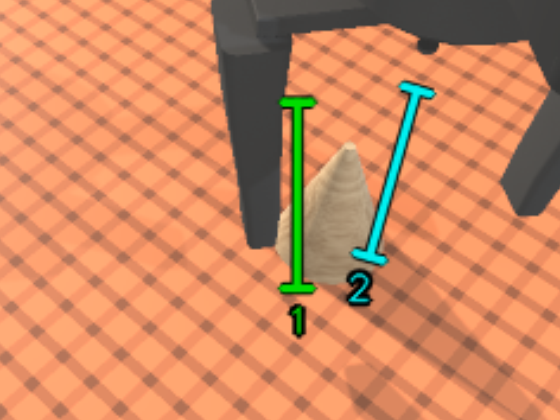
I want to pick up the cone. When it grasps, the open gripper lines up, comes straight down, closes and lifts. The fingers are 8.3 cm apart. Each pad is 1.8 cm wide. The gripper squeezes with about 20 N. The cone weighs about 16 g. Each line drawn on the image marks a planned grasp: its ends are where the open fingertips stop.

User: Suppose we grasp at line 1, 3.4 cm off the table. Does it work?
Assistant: No.
